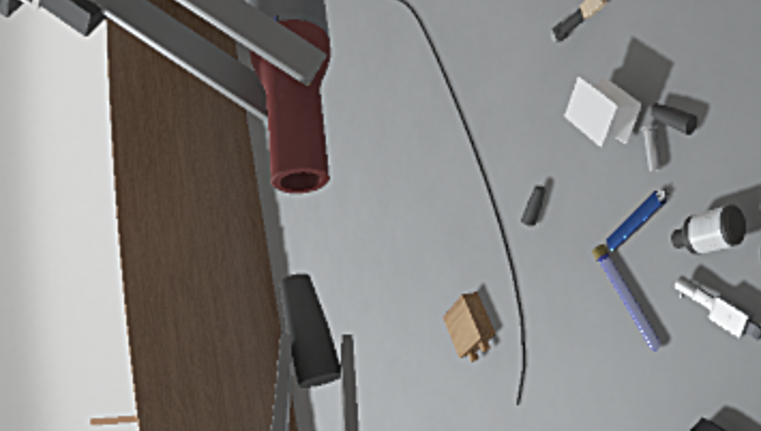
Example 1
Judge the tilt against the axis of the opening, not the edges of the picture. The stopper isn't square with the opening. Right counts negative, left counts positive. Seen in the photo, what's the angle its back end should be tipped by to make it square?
10°

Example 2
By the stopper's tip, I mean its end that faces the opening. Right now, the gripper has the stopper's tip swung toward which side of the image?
Left

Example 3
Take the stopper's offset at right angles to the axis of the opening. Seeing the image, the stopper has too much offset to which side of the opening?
The left

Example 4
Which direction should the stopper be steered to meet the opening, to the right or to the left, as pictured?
It should be steered to the right.

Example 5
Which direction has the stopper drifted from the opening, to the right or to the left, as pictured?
It has drifted to the left.

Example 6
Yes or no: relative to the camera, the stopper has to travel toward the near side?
Yes

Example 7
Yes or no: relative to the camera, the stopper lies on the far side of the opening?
Yes
